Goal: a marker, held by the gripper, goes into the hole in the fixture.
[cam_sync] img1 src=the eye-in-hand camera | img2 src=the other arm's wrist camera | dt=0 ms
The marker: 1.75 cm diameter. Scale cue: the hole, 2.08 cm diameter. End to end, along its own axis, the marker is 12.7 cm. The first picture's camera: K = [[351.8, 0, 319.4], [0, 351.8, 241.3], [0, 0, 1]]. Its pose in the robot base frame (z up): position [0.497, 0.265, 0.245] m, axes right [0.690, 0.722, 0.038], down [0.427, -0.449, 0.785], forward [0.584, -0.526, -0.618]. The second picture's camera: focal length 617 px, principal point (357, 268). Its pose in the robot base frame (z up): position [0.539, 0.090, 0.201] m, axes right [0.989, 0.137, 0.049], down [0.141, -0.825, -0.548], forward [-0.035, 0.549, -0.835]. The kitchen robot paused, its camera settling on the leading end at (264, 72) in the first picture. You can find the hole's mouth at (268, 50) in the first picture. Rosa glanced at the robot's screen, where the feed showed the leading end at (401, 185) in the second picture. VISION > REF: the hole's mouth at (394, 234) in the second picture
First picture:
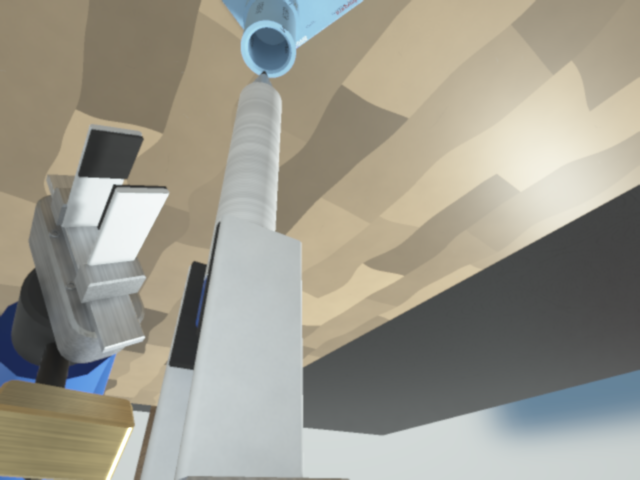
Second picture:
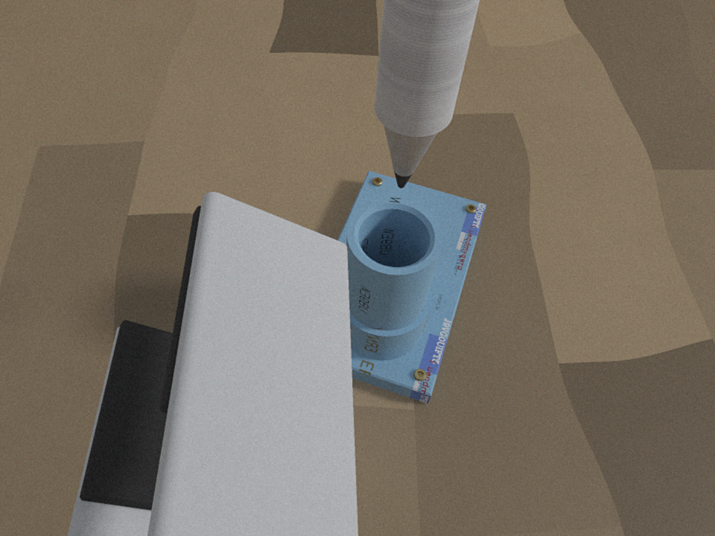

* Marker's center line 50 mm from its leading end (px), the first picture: (256, 137)
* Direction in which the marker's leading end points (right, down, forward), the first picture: [-0.04, -0.78, 0.62]
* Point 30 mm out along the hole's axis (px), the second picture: (406, 162)
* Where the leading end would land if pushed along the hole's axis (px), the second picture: (392, 236)
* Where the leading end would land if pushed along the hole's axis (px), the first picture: (266, 51)
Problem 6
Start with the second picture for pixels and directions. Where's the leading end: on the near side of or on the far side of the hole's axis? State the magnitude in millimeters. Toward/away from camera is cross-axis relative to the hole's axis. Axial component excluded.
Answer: Near side, 0.7 mm
